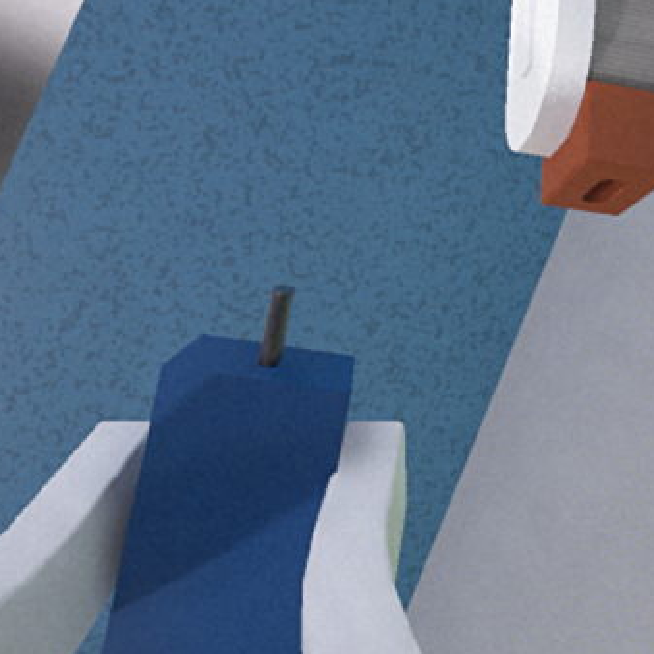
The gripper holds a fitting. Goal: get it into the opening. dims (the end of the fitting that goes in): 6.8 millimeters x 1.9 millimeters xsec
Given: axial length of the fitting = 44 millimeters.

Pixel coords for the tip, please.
(284, 289)

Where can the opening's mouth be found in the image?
(603, 192)

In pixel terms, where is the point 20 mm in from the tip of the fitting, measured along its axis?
(246, 483)

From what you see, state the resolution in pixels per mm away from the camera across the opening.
3.9

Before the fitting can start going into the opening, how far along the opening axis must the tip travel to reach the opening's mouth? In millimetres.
11 mm

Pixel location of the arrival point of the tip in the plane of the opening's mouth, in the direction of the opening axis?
(302, 187)

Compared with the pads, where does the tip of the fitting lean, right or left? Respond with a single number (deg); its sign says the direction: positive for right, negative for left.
9.9

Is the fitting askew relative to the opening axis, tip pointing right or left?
right

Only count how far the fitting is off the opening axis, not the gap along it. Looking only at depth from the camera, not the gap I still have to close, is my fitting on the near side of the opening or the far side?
It's on the far side.

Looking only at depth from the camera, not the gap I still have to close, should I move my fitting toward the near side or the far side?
Toward the near side.

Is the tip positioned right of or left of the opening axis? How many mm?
31 mm left

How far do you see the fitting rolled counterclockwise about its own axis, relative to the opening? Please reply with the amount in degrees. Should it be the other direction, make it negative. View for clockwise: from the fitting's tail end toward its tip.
1.5

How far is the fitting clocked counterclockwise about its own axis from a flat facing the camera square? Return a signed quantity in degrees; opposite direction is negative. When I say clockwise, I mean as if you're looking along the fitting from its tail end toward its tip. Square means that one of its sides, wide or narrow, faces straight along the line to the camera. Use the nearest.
4.8

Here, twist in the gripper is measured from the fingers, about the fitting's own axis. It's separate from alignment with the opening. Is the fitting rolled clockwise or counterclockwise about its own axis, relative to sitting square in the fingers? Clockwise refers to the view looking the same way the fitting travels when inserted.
clockwise

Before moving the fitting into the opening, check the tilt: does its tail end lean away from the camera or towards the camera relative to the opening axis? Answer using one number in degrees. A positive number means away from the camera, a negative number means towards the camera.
16.4

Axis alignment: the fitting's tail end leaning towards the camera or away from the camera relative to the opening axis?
away

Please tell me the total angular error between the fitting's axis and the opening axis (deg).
16.8
